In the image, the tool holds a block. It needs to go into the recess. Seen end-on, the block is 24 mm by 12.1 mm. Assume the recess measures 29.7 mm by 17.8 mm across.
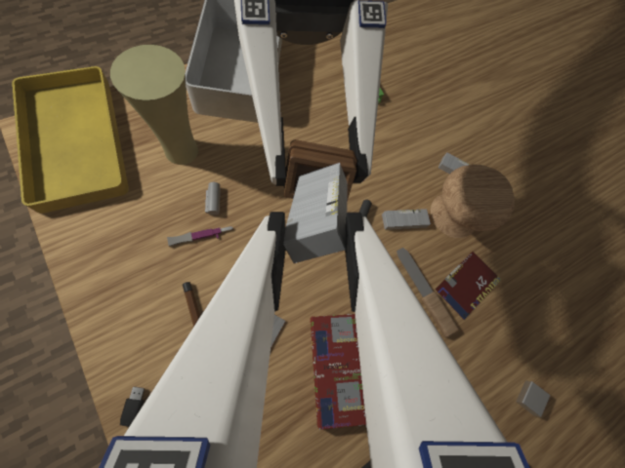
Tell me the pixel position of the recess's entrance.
[319, 183]

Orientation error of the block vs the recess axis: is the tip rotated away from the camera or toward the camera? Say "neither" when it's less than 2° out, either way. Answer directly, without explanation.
neither

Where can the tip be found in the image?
[323, 178]

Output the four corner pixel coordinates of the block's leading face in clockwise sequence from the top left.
[301, 176], [339, 163], [345, 180], [308, 193]

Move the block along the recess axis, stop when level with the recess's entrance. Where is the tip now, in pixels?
[322, 169]

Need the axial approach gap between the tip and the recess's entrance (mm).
11.9 mm

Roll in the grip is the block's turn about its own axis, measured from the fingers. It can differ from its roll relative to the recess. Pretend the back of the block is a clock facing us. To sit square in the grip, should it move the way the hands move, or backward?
It should move the way the hands move, 22.4°.

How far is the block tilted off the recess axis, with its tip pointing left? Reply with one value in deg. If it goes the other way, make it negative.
-4.2

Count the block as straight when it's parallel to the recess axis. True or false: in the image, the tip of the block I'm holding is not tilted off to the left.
True

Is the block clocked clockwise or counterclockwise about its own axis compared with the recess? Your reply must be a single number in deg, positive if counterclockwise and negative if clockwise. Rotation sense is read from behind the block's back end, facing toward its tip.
33.4

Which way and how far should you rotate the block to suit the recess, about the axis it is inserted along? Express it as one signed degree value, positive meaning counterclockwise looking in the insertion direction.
-33.4°

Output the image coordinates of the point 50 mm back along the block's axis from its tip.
[316, 227]

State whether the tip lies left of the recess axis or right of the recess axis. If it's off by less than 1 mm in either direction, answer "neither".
right

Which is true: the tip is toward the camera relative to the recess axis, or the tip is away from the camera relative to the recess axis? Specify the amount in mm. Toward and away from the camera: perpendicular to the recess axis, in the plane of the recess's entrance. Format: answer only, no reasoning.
toward, 9.0 mm
